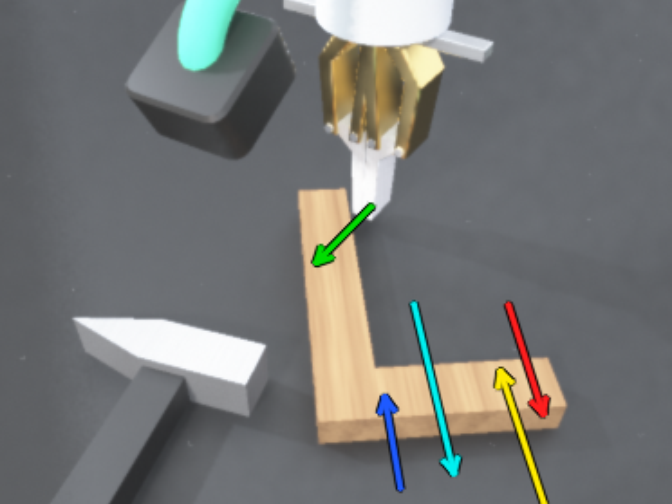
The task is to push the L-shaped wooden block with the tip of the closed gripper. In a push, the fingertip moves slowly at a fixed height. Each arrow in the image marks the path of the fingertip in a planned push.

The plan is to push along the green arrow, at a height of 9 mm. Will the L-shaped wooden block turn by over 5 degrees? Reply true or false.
true
